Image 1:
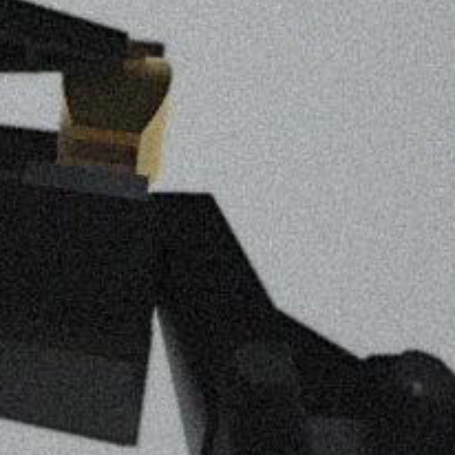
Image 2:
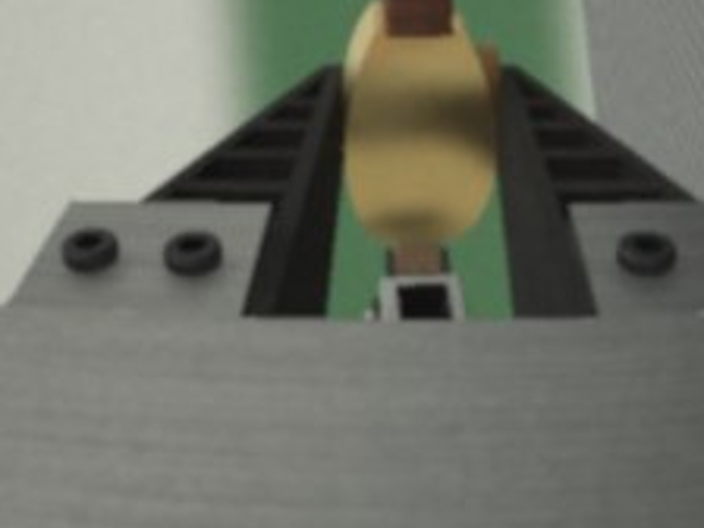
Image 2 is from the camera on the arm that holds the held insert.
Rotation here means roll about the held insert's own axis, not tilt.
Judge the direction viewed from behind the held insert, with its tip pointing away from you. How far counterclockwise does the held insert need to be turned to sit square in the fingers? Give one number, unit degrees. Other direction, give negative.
-4.8
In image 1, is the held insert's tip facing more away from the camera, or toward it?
Toward
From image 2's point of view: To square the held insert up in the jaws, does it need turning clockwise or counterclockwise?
Clockwise
